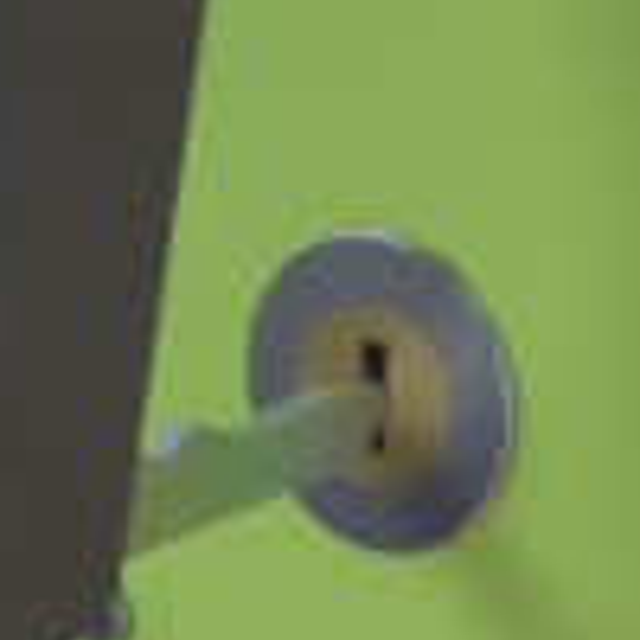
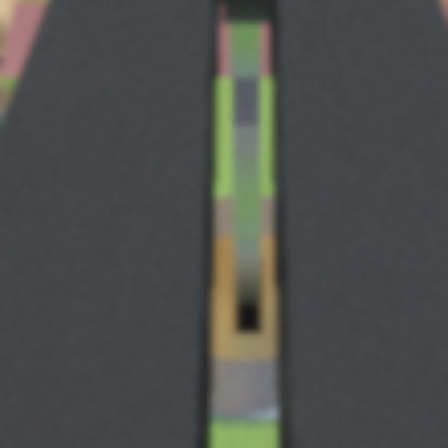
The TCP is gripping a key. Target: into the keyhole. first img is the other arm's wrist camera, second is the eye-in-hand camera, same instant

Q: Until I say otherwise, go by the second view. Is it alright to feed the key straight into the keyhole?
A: Yes. It's lined up and straight, so guide it straight in.
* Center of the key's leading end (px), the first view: [372, 397]
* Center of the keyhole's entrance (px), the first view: [373, 396]
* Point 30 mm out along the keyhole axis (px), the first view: [119, 498]
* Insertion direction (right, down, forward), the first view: [0.65, -0.35, 0.68]
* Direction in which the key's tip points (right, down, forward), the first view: [0.64, -0.35, 0.68]
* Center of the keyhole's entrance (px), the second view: [248, 294]
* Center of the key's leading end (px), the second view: [248, 293]
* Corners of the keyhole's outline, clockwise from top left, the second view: [233, 257], [262, 257], [263, 334], [233, 334]
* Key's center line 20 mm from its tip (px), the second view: [246, 118]
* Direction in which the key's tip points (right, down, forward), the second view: [0.01, 0.84, 0.54]
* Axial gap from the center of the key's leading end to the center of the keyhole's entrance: 0.2 mm
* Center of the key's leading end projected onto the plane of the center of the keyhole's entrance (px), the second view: [248, 294]
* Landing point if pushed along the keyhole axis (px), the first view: [373, 396]
